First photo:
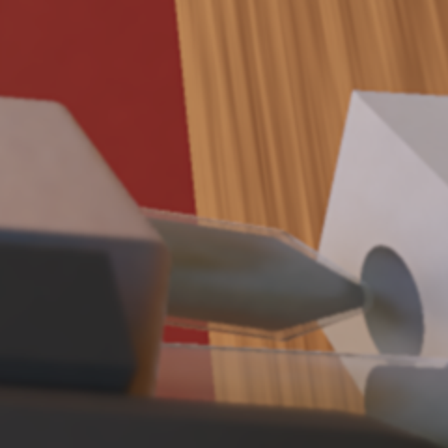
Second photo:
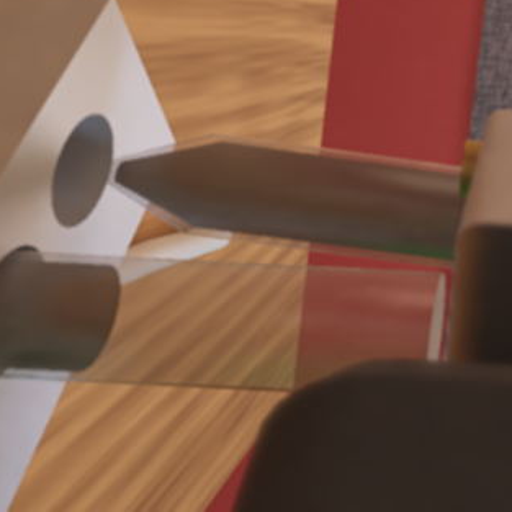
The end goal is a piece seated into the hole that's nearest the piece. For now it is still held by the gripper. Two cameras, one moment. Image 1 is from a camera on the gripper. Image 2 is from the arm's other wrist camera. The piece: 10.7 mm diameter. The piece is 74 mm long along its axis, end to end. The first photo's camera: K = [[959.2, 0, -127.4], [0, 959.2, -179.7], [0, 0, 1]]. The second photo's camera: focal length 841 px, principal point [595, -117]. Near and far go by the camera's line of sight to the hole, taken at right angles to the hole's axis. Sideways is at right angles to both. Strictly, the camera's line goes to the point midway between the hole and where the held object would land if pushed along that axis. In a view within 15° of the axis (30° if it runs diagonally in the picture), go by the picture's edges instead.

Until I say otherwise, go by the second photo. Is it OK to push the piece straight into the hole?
No. Swing the piece's tail end 4° up in the image and 5° towards the camera, pivoting on its tip. Shift the piece 0.7 mm towards the camera. Then slide it straight in.

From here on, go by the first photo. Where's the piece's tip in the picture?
[365, 297]

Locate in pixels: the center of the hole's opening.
[390, 305]

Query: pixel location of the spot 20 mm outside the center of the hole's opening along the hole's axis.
[203, 295]

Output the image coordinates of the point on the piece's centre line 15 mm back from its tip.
[230, 276]

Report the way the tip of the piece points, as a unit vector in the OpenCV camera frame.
[0.98, 0.18, 0.08]

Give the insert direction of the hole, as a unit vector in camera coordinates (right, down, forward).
[1.00, 0.07, 0.03]

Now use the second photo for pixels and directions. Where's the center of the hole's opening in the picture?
[84, 169]

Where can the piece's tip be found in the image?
[112, 170]

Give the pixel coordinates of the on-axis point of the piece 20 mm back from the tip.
[297, 195]

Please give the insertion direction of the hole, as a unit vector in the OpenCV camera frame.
[-1.00, -0.07, -0.04]

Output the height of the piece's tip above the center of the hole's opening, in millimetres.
2.6

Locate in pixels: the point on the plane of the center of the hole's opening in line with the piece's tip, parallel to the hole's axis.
[87, 169]

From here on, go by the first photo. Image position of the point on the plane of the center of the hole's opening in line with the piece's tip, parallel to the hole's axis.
[389, 298]

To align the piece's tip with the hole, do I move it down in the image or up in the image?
down
